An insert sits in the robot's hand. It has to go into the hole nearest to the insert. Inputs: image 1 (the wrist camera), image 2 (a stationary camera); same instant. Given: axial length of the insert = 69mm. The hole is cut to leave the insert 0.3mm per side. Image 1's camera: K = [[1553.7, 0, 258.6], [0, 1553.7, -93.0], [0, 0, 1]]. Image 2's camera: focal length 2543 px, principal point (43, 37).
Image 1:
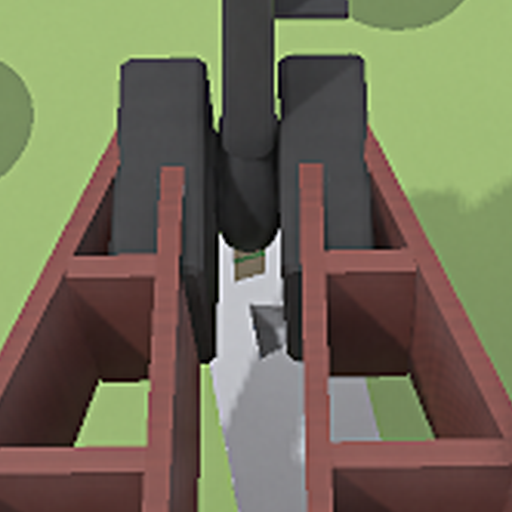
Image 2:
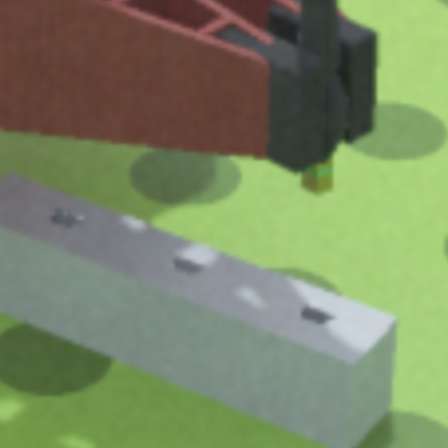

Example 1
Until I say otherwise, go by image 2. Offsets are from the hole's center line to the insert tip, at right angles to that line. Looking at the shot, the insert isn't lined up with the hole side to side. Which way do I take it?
Right

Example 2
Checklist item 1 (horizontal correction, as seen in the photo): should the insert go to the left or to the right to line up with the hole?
Right

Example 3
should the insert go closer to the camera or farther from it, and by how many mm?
closer to the camera, 2.7 mm

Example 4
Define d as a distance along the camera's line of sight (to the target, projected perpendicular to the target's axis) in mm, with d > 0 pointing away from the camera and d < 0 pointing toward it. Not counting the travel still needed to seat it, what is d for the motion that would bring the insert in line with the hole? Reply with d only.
-2.7

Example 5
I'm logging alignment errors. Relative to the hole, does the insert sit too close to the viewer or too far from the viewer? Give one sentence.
It sits too far from the viewer.

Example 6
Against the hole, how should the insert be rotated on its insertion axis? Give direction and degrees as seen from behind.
Anticlockwise 11.5°

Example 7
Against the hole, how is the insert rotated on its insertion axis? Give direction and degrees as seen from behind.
Clockwise 11.5°

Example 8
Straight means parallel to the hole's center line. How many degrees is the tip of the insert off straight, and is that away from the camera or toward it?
2.5°, away from the camera

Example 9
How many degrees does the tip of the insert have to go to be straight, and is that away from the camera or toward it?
2.5°, toward the camera
